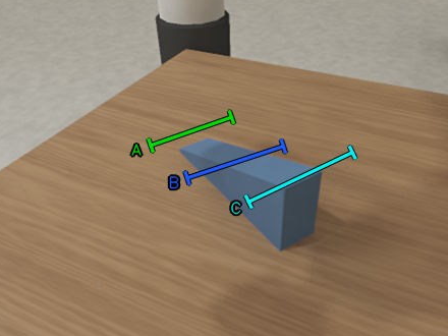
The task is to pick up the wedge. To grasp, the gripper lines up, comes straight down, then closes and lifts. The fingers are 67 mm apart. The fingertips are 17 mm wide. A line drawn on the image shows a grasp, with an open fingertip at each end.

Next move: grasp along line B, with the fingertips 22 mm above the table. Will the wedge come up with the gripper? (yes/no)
yes
